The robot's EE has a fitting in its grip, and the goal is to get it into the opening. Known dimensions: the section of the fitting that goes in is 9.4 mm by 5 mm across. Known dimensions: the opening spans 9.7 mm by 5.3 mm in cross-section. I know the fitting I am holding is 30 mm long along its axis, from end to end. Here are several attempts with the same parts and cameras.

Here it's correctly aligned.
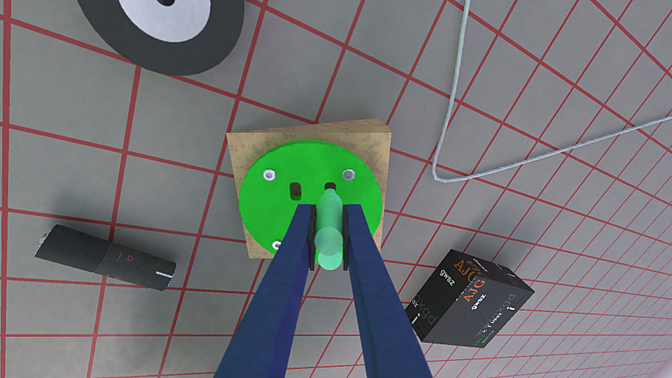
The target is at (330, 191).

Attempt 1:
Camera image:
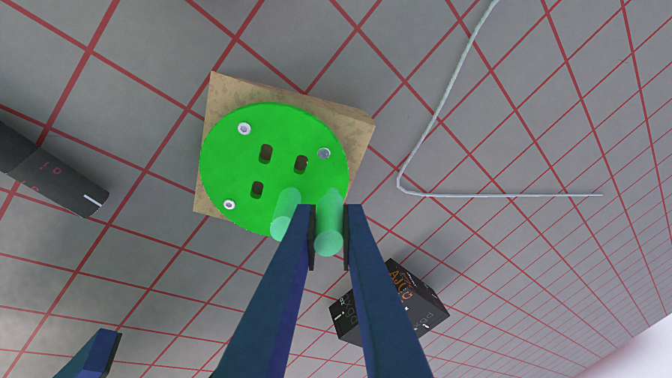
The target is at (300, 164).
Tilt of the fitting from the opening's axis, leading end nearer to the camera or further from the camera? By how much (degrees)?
nearer, 3°
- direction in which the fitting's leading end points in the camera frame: [0.02, -0.54, 0.84]

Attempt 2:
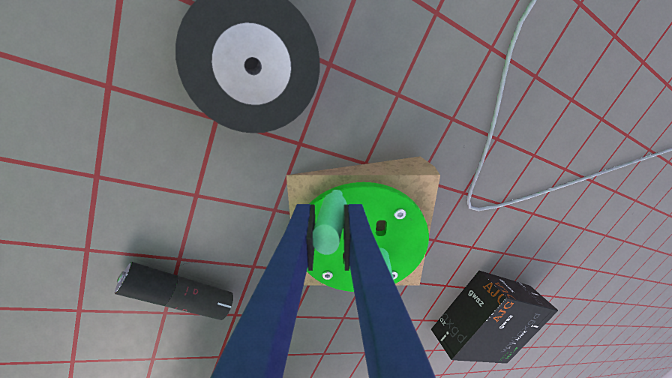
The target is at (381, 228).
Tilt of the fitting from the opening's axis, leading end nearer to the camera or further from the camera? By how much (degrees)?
further, 3°
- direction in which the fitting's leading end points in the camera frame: [0.14, -0.45, 0.88]

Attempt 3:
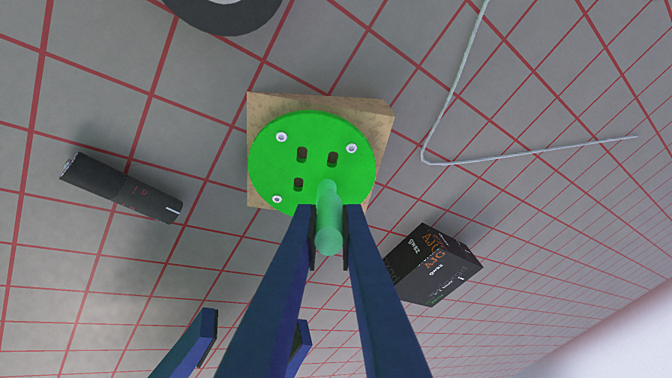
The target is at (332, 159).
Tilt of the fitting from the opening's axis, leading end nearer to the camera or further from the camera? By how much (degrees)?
further, 8°
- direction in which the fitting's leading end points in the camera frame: [0.00, -0.49, 0.87]

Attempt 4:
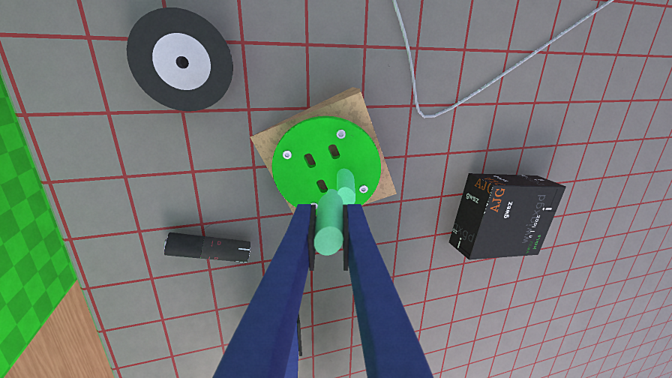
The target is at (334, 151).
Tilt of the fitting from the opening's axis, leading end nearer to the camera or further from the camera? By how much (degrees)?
0°
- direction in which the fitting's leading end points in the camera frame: [0.01, -0.48, 0.88]

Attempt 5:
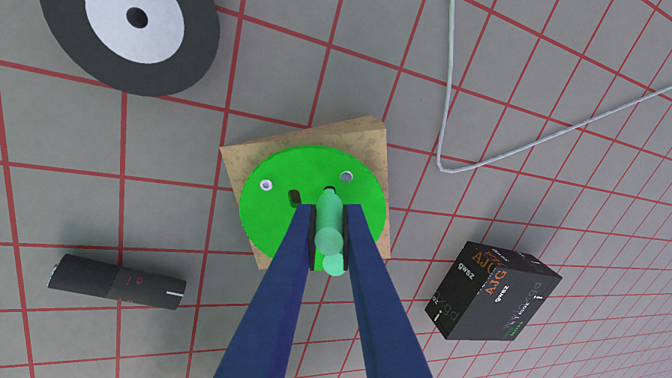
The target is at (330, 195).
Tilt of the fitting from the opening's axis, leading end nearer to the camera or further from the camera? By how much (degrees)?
0°
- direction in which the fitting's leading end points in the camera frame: [-0.01, -0.50, 0.87]

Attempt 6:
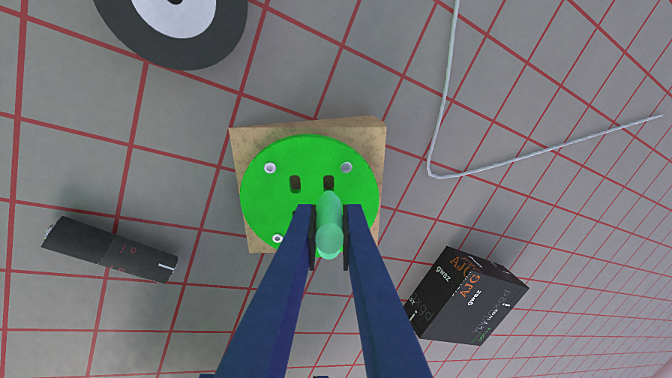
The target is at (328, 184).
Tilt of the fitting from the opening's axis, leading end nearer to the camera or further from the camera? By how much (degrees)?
further, 2°
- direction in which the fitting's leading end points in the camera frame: [-0.03, -0.43, 0.90]
